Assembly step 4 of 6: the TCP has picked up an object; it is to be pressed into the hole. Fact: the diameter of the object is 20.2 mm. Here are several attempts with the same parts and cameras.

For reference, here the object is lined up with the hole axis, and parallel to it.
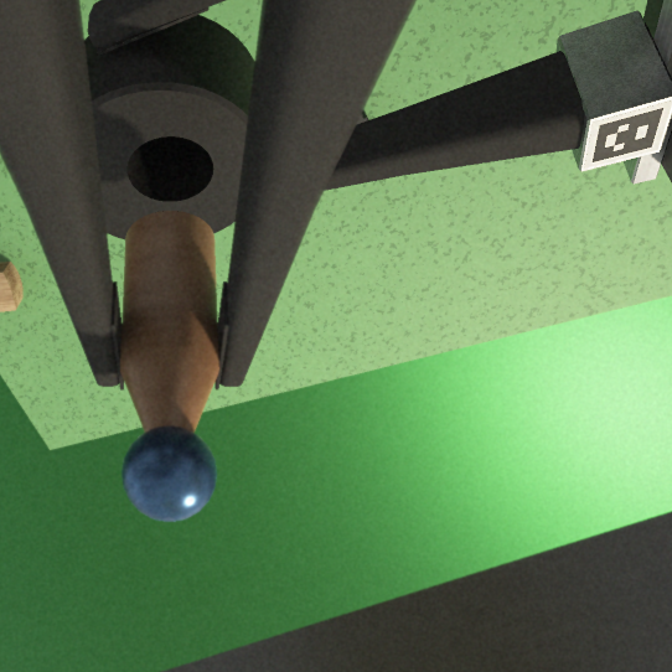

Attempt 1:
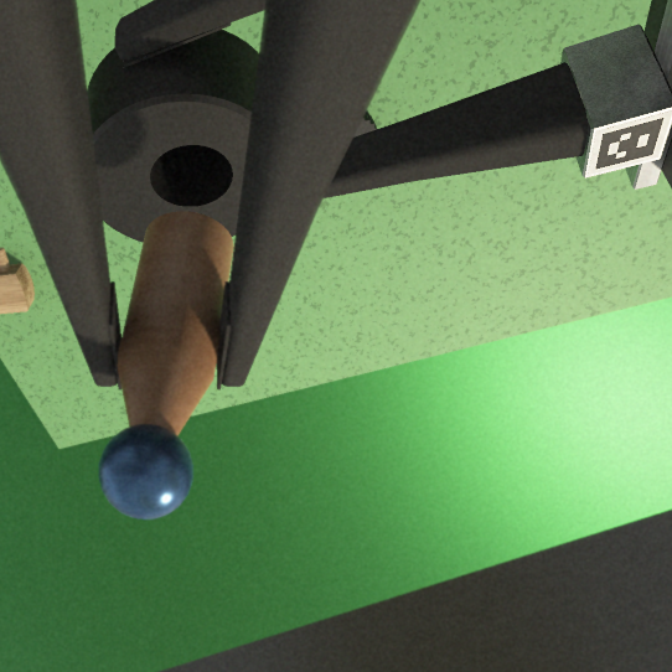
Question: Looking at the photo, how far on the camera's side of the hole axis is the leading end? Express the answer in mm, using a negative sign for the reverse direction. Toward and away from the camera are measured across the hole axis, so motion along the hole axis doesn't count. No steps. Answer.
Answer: 6
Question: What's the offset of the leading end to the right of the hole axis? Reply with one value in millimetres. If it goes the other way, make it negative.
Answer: -1
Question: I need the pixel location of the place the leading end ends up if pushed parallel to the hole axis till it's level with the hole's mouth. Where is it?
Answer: (188,159)

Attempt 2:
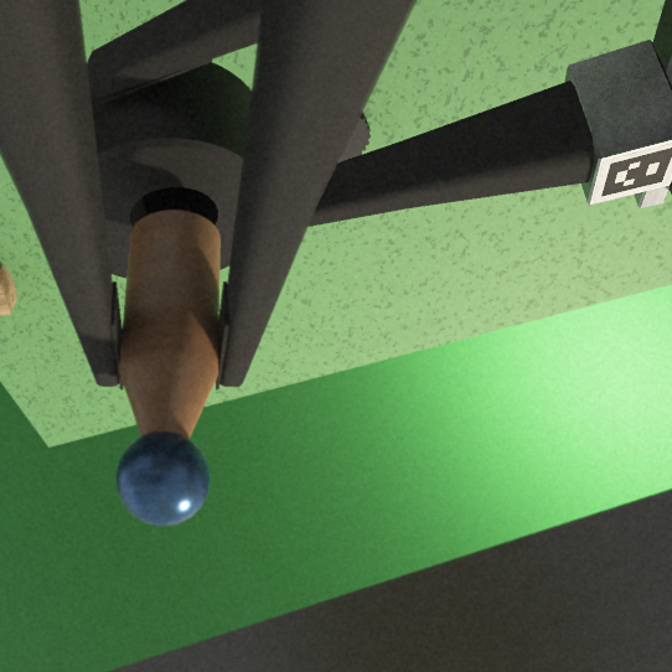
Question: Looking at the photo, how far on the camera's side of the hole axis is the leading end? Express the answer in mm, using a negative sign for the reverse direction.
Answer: 4
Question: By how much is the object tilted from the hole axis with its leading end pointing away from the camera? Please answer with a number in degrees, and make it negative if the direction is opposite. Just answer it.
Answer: 0
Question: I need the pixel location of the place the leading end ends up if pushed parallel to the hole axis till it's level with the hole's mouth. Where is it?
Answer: (174,206)

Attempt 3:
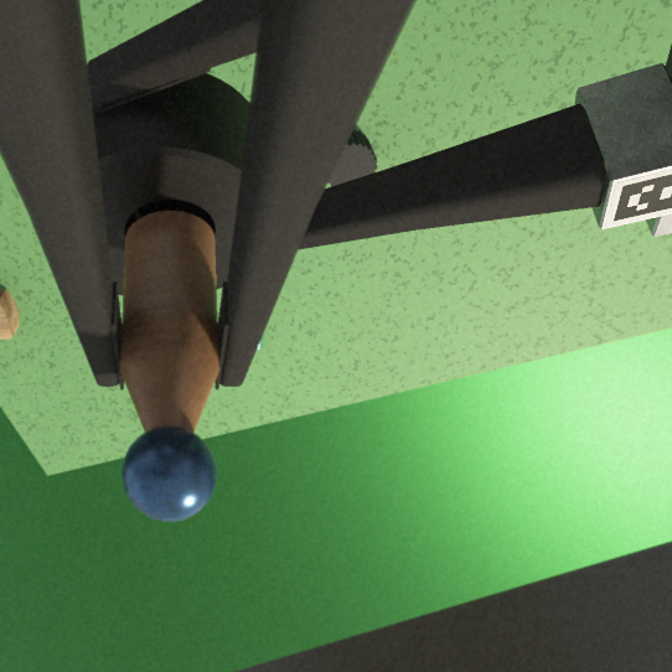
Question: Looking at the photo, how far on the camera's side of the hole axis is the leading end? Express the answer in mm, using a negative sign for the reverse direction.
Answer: 0
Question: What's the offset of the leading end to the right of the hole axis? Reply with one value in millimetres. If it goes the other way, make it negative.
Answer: 0
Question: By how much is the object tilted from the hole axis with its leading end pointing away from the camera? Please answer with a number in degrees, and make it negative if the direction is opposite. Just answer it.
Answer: 0
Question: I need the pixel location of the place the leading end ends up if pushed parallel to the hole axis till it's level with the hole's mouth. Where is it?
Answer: (170,231)

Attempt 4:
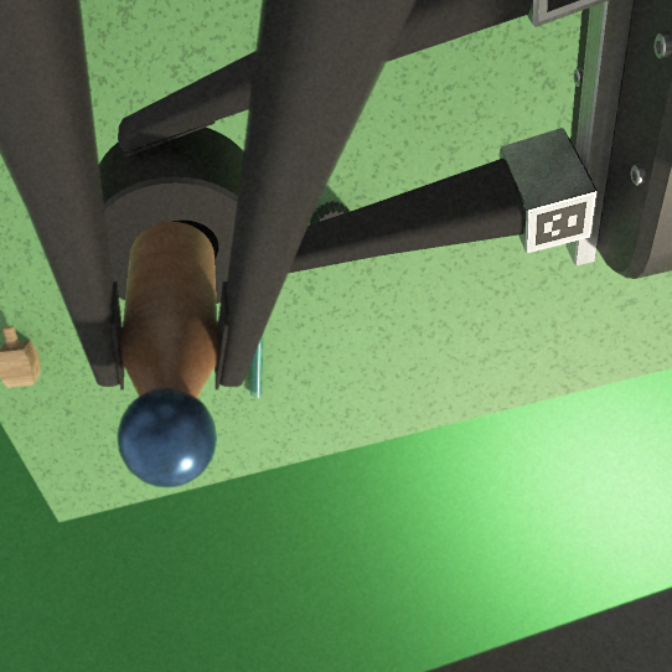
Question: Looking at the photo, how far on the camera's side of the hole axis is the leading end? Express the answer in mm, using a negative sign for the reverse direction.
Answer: 21
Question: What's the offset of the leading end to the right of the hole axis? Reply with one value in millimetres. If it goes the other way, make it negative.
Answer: -3
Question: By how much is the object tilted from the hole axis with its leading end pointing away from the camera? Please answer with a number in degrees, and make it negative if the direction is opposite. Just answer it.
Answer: 9
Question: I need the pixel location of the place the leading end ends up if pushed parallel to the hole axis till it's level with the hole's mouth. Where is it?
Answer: (172,188)

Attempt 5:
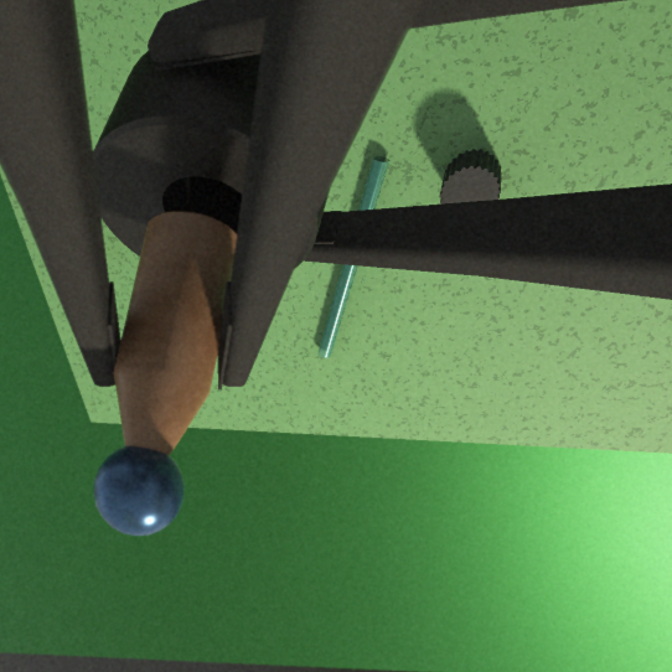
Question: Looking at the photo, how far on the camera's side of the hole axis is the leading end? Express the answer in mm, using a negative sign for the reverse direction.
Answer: -2
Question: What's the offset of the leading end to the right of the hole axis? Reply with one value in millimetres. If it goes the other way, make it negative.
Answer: -1
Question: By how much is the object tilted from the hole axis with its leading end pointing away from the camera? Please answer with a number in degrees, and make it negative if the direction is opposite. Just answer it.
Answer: -10
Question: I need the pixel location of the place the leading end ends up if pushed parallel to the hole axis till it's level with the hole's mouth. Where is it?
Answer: (200,216)

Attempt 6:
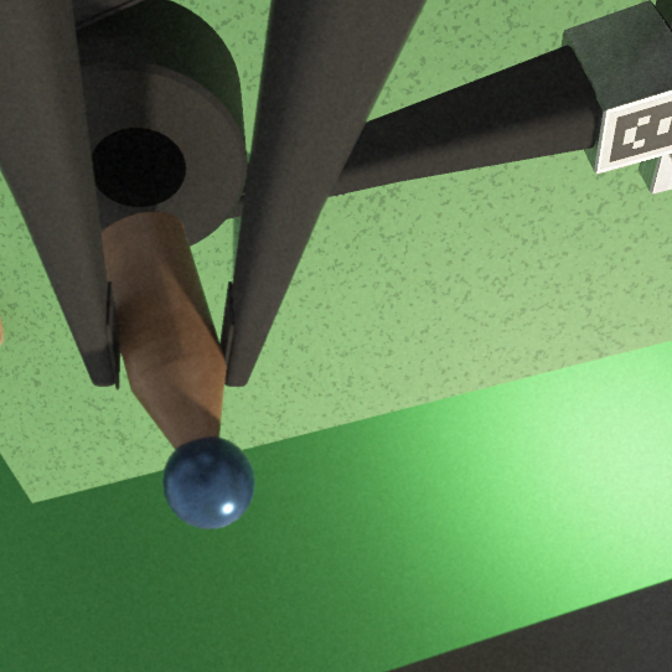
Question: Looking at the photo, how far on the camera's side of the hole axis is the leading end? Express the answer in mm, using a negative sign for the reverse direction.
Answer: -10
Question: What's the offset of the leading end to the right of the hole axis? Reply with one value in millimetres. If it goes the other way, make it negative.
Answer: 1
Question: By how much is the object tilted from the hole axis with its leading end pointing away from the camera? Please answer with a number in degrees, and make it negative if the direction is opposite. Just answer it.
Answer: -13
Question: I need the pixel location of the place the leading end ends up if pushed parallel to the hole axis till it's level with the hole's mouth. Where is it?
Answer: (139,204)

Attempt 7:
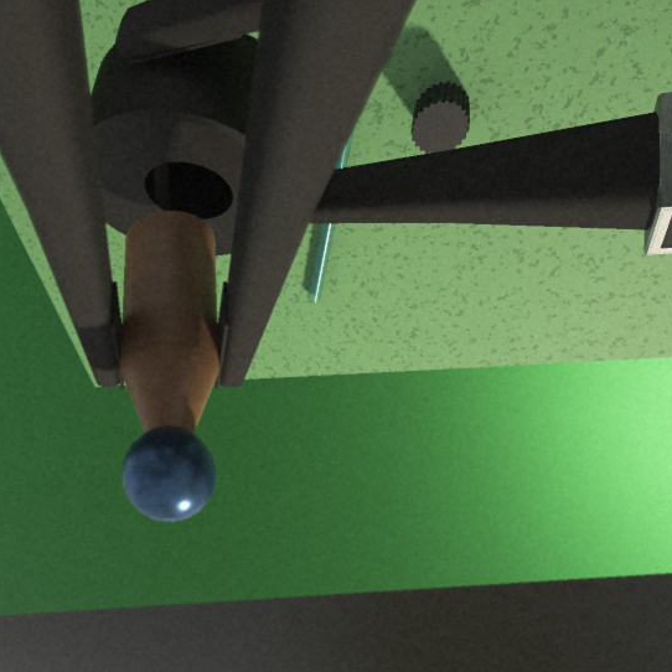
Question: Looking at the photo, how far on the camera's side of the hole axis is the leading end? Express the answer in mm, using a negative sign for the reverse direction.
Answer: -2
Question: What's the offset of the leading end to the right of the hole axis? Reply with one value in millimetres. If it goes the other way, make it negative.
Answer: -2
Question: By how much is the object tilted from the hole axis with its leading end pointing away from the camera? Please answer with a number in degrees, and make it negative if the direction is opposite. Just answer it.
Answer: 9
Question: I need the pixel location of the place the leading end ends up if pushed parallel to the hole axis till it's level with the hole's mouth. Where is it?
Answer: (180,194)
